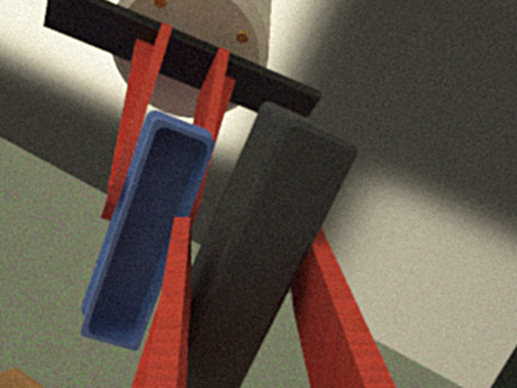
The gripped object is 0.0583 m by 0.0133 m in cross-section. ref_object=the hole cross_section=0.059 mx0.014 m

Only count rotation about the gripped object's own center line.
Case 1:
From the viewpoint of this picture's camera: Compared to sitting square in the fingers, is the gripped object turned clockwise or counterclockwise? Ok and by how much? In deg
Clockwise, 22 deg
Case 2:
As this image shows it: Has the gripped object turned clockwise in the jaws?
Yes
